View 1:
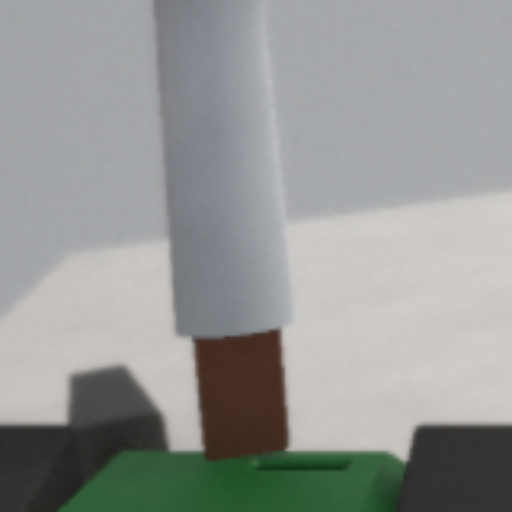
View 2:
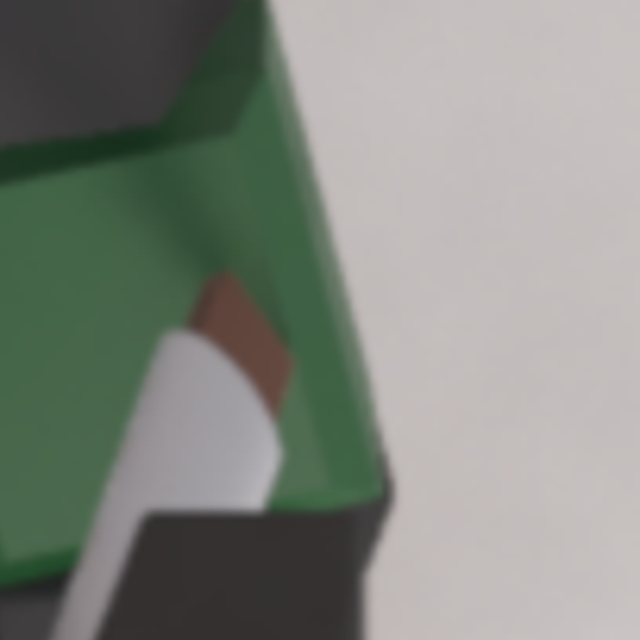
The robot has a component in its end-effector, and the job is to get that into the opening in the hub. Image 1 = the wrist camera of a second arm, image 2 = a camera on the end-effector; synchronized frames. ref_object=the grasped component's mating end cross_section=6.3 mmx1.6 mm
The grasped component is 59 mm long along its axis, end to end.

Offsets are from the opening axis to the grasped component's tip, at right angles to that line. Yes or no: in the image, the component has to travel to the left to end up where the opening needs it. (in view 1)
No
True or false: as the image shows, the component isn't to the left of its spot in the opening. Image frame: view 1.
False
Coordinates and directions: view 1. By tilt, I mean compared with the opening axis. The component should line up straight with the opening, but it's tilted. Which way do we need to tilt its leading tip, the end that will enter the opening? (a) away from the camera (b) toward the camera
b
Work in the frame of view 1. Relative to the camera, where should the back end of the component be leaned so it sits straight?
Away from the camera
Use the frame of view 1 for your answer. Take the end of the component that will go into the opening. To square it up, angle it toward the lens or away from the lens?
Toward the lens
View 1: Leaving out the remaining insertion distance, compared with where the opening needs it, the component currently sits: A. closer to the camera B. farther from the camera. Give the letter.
B
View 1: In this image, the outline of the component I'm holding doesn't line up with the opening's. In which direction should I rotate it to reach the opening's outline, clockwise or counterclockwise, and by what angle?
Clockwise, 19°.
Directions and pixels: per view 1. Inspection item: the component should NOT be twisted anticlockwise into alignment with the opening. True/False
True
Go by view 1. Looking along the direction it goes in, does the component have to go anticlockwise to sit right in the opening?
No
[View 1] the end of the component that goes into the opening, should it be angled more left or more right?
left
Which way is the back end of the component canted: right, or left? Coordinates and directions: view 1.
It's canted left.
